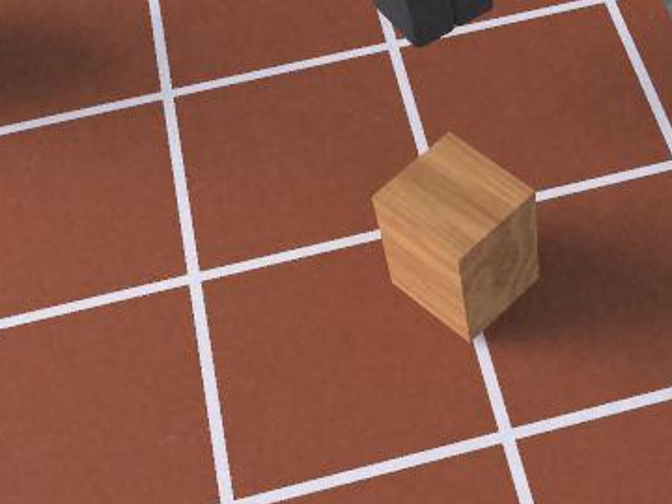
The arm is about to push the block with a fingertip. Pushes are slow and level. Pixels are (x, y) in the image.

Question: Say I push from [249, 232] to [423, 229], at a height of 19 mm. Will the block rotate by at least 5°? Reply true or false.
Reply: false
